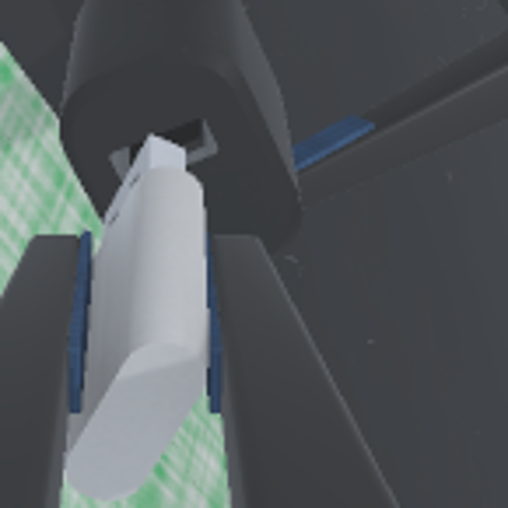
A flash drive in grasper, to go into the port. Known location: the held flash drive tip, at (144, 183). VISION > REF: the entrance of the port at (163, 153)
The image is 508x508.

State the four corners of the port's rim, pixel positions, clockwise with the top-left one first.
(108, 154), (203, 116), (219, 151), (125, 188)
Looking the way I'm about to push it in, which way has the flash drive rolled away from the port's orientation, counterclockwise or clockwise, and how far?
Counterclockwise, 39.7°.
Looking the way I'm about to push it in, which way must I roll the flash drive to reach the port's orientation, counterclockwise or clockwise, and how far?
Clockwise, 39.7°.
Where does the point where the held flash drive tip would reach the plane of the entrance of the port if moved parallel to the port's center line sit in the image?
(146, 124)
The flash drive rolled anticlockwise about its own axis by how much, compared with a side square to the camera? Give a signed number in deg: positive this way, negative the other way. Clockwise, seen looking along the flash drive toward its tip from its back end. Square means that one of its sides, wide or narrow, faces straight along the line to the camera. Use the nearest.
-23.5
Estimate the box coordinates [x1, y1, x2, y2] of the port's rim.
[108, 116, 219, 188]
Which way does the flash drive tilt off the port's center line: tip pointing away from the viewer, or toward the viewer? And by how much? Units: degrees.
toward, 0.4°
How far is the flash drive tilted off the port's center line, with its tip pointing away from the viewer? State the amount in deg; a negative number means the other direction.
-0.4
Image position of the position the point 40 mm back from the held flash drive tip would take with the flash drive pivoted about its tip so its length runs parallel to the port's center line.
(137, 406)
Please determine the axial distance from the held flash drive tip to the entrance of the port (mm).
15.1 mm
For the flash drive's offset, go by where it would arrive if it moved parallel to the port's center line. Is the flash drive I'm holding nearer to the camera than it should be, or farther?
It's nearer than it should be.
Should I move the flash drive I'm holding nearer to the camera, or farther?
I should move it farther.
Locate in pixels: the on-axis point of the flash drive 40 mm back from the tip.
(134, 408)
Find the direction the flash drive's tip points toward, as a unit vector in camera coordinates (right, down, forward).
[0.00, -0.41, 0.91]
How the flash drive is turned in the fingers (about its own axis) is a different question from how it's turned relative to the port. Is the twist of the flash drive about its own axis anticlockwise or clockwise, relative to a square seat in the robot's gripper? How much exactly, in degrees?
clockwise, 25.7°
